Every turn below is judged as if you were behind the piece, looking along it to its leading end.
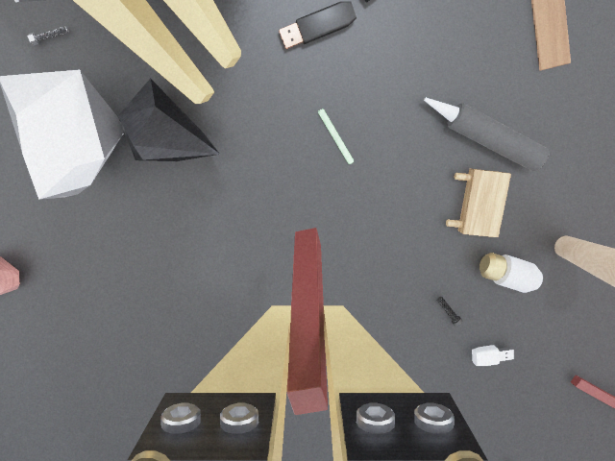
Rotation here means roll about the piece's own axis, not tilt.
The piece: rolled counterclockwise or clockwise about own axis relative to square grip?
counterclockwise
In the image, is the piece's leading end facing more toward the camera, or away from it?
away
